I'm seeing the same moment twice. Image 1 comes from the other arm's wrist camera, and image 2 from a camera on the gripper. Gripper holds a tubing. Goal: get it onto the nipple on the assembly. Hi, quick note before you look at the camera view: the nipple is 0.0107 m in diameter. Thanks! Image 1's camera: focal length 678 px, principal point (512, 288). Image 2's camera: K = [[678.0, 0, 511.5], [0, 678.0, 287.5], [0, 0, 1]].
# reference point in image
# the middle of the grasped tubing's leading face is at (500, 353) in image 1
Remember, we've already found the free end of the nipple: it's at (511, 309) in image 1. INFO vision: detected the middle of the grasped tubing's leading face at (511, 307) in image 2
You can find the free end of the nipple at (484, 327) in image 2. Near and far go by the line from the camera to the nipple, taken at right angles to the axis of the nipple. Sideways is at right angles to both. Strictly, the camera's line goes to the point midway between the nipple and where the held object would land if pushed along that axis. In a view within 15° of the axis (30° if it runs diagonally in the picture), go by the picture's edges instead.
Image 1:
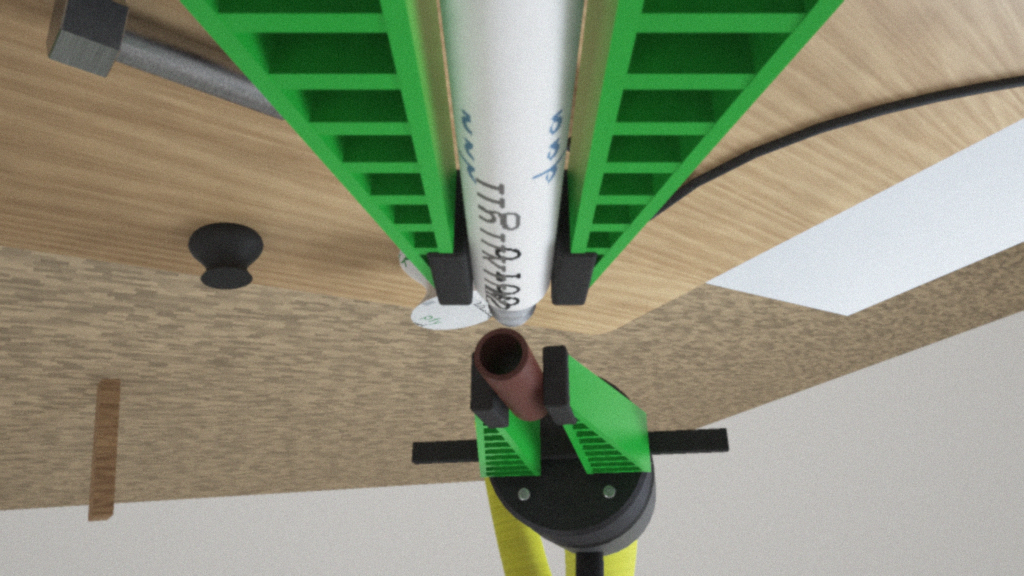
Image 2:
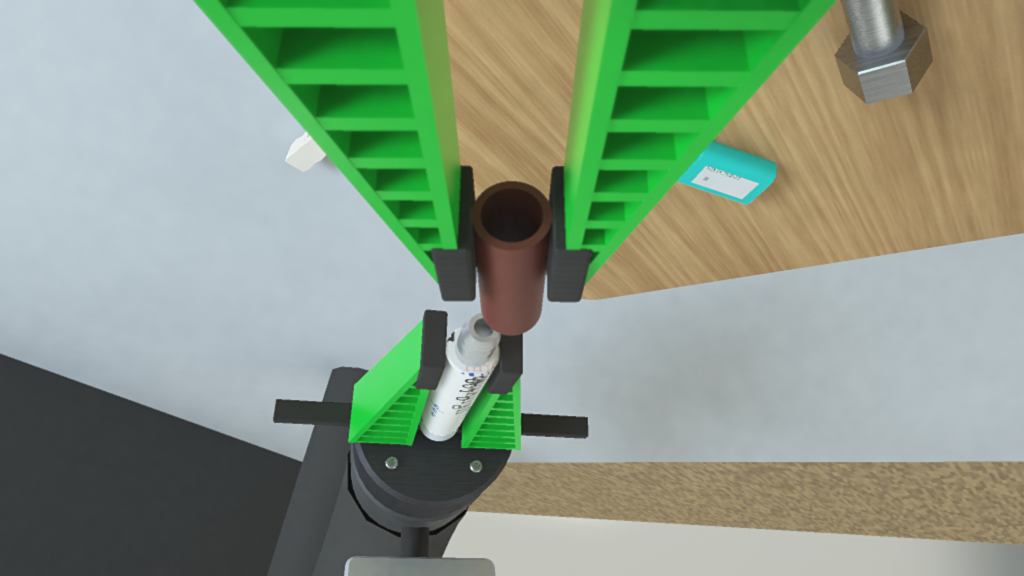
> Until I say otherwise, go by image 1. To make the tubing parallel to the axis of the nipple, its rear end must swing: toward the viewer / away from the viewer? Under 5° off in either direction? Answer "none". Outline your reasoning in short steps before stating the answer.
Leading end at (500, 353)
30 mm back along its center line: (523, 387)
If it were straight, that would be at (502, 387)
The difference has a component of 0.8 px toward the viewer
At about 3.33 px/mm, that's 0.8 / 3.33 = 0.2 mm
Its rear end leans asin(0.2 / 30) = 0° that way
Final answer: none
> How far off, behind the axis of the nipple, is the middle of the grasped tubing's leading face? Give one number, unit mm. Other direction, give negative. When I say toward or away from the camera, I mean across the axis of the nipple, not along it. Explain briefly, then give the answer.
Image 1: leading end at (500, 353), nipple at (511, 309)
Image 2: leading end at (511, 307), nipple at (484, 327)
Let g be the gap along the axis, d the offset away from image 1's camera, and s the offset to the right in image 1
s ≈ -2.9 mm
In image 1 it looks 11.1 mm out along the axis: 0.39 g - 0.92 d - 0.02 s = 11.1
In image 2 it looks 7.0 mm out along the axis: 0.39 g + 0.86 d - 0.33 s = 7.0
Solving: g = 21.7 mm, d = -2.8 mm
Final answer: -2.8
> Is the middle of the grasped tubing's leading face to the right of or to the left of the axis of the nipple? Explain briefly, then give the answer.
Leading end at (500, 353), nipple at (511, 309)
Gap along the axis ≈ 21.5 mm
Pushed straight on, it lands at (499, 321)
Its miss has a component of 12.8 px to the left
Scale that way ≈ 4.47 px/mm
Offset = 12.8 / 4.47 = 2.9 mm
Final answer: Left
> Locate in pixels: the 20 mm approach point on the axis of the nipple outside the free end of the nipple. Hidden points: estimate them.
(511, 340)
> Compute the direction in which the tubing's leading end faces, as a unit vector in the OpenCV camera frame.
[-0.20, -0.41, -0.89]
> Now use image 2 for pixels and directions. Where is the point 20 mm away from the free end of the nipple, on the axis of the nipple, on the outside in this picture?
(498, 297)
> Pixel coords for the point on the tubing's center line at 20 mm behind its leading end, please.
(511, 269)
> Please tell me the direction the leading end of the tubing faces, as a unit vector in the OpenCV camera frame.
[0.00, 0.41, 0.91]
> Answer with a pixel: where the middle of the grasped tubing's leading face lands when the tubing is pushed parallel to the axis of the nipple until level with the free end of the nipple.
(494, 338)
